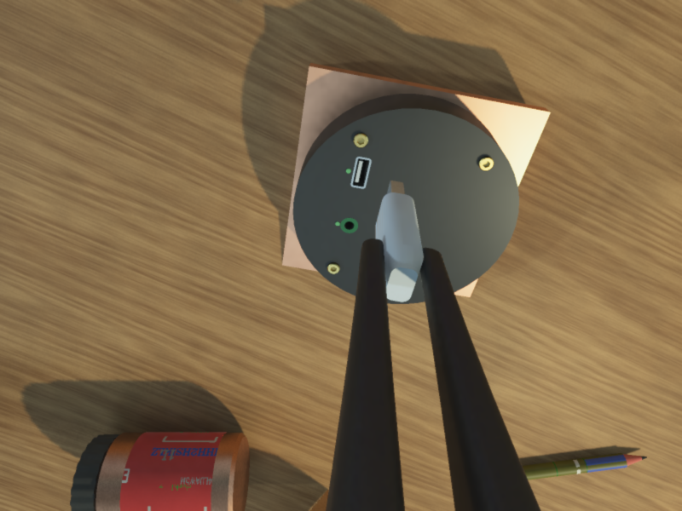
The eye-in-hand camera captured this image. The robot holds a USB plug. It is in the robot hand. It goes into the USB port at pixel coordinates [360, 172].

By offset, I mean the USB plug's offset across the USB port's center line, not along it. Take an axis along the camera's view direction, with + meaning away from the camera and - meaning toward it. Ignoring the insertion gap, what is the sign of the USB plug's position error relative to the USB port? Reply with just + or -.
-

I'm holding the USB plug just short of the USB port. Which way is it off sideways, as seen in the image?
Right.

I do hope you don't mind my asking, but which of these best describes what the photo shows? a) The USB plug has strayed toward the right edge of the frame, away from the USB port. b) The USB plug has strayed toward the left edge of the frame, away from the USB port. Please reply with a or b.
a
